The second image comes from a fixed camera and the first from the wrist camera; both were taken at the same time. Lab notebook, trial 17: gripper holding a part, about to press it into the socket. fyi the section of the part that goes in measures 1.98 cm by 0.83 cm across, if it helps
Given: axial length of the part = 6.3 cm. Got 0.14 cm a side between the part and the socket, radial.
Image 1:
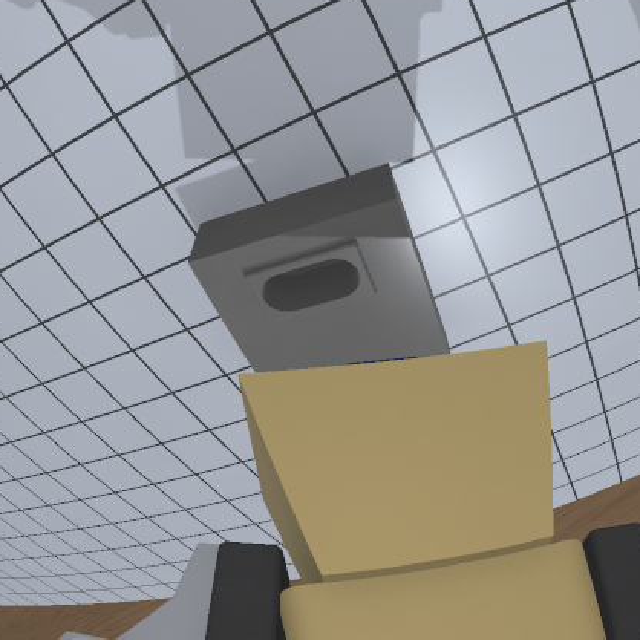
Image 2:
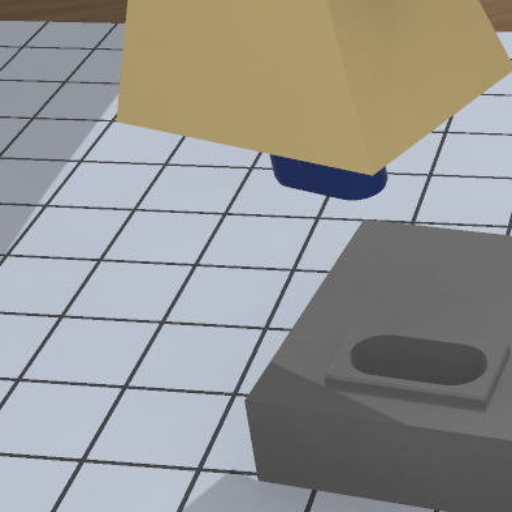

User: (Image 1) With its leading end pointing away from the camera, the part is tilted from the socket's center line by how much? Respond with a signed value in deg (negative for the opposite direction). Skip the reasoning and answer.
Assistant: 1.6
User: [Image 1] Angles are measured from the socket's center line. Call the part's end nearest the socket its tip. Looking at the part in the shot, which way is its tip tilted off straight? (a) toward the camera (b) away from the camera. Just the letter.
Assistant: b
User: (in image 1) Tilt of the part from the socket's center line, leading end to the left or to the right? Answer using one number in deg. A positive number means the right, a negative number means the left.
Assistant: -4.9
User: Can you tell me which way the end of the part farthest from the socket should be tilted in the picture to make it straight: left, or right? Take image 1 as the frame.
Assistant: Left
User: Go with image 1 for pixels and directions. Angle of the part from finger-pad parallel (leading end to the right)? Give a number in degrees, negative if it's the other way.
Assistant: -7.8
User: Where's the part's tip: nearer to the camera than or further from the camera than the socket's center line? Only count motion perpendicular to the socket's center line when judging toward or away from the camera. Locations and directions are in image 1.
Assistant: nearer
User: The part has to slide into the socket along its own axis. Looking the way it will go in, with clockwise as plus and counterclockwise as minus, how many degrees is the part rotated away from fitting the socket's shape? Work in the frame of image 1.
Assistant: +18.3°
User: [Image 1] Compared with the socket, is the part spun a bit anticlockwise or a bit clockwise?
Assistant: clockwise
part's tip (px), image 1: (381, 375)
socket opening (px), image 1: (310, 286)
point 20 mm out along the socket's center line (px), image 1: (309, 349)
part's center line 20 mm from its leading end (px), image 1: (401, 460)
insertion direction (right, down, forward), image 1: [-0.05, -0.50, 0.87]
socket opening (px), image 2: (418, 359)
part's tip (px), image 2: (331, 181)
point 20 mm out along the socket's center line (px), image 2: (410, 250)
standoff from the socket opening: 28.5 mm
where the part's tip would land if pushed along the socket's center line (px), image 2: (348, 337)
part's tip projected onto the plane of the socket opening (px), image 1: (370, 281)
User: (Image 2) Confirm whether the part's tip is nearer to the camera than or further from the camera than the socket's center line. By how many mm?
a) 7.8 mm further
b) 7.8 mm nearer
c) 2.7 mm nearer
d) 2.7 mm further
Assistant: a
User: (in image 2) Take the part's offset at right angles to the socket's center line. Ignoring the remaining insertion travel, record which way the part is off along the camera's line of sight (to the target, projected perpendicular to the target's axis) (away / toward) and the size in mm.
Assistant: Away, 7.8 mm
